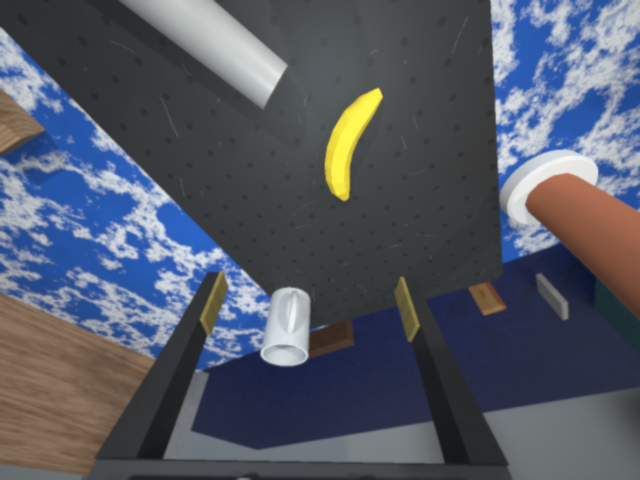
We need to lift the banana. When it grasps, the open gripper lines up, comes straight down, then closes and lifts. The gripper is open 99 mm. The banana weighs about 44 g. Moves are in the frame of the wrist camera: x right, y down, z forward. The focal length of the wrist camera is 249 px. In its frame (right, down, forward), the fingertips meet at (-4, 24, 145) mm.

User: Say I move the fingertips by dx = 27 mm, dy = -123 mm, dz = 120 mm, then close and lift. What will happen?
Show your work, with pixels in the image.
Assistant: Open fingertips: (295, 144) and (387, 149)
Their height above the table: 8 mm
Way in: clear.
The fingers overlap it by 16 mm from their tips.
Width at the pads: 30 mm
Once gripped, the pads press on it about 5° from head-on.
Weight: about 44 g
Center of mass: (344, 151), 5 mm horizontally from the middle of where it's gripped
The pads can hold that.
Answer: It's held firmly, and lifts cleanly.
